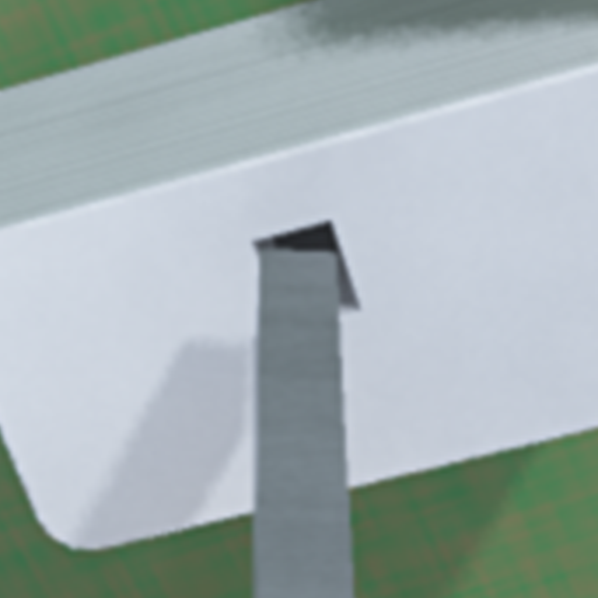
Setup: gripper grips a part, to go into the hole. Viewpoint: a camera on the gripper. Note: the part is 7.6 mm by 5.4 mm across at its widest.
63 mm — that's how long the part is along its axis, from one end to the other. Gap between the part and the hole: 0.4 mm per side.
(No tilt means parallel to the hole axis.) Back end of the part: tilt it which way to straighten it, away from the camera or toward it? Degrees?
Away from the camera, 2°
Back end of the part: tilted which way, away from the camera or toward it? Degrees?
Toward the camera, 2°
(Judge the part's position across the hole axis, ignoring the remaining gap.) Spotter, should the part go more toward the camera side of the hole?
No
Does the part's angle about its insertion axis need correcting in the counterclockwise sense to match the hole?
Yes.
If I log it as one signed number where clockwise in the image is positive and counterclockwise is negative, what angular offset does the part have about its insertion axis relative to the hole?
19°
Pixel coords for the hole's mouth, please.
(306, 275)
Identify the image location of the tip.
(294, 294)
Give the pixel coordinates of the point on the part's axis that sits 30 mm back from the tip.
(300, 552)
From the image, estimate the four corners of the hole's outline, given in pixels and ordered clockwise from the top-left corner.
(251, 241), (331, 219), (361, 310), (282, 330)
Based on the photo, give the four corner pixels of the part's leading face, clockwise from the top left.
(259, 246), (336, 250), (329, 341), (254, 337)
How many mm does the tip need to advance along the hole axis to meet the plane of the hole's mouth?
7 mm
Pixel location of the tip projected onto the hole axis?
(312, 324)
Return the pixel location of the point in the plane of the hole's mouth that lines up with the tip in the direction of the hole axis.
(290, 246)
